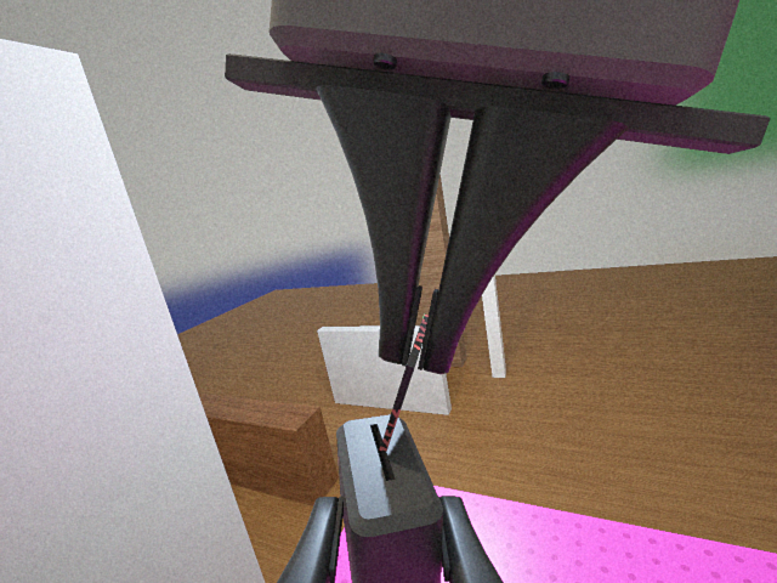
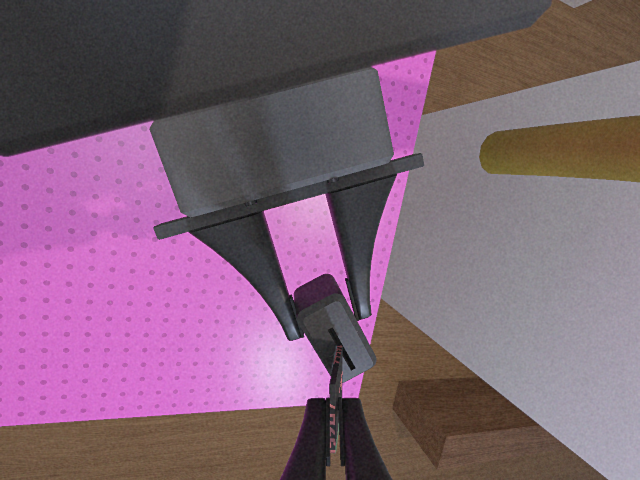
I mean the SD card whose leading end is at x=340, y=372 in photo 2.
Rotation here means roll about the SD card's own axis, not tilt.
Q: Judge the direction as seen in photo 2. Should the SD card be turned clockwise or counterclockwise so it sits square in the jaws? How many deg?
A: counterclockwise, 1°
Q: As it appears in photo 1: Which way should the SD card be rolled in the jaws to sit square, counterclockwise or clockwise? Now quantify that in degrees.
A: counterclockwise, 1°
